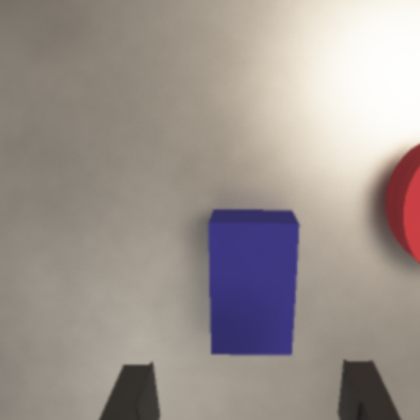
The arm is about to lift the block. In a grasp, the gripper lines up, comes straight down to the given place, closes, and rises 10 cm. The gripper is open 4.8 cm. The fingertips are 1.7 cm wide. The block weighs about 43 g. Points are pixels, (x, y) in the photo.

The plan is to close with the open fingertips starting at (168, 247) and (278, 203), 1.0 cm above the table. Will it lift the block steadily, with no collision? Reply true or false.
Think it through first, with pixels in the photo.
Way in: a finger hits the block at (286, 223).
Answer: false
